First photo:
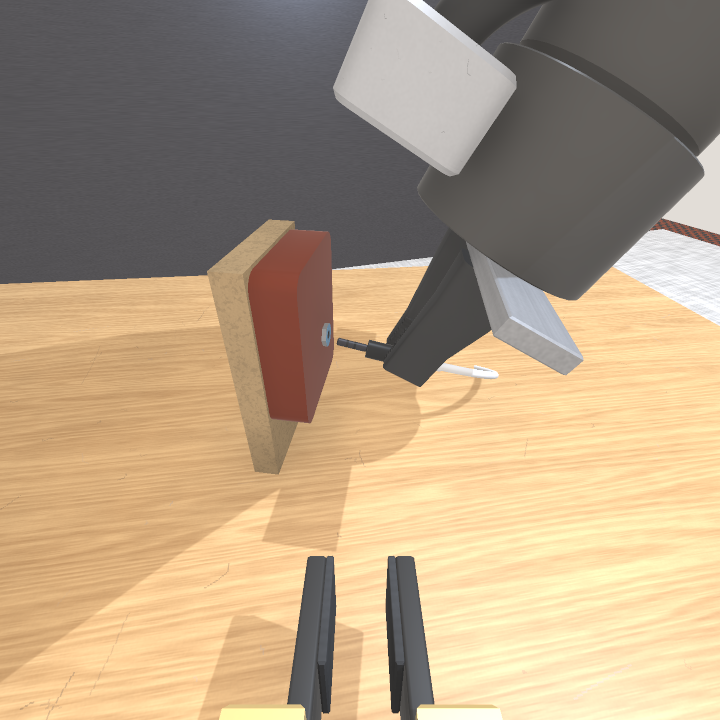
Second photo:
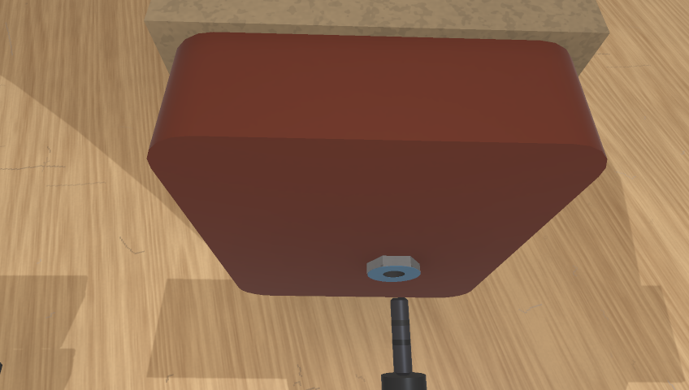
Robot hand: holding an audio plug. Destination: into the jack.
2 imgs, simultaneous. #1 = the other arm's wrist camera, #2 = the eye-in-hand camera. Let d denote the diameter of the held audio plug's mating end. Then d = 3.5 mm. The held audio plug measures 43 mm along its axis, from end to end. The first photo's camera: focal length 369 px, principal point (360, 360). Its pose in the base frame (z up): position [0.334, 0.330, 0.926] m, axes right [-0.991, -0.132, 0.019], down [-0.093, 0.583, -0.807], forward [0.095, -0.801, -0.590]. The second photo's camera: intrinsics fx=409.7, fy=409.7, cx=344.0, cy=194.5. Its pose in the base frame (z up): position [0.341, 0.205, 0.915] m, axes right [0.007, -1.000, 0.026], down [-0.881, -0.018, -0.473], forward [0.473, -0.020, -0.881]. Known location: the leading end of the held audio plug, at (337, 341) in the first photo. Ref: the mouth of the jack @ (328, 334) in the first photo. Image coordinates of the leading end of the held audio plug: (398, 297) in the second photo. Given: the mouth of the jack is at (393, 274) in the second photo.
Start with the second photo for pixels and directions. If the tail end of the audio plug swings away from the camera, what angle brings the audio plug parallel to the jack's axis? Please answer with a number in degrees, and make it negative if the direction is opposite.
-11.8
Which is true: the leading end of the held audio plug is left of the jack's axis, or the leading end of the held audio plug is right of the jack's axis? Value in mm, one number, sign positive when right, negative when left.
0.7
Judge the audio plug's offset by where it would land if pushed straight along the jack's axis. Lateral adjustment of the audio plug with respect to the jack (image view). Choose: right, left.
Left
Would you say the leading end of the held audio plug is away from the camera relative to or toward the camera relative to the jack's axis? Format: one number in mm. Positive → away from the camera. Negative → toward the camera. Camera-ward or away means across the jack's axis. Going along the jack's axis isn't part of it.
4.0
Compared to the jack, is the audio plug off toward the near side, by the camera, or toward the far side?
Toward the far side, 4.0 mm.
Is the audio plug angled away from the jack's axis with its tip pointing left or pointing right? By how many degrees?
0.0°
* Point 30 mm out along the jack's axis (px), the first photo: (396, 340)
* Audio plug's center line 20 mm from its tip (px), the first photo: (379, 351)
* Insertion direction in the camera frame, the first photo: [-0.99, -0.09, 0.10]
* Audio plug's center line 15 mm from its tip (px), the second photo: (403, 380)
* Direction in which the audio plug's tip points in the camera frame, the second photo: [-0.02, -0.96, 0.29]
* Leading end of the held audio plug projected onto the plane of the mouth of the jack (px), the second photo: (397, 279)
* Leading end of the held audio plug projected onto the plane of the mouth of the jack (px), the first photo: (329, 340)
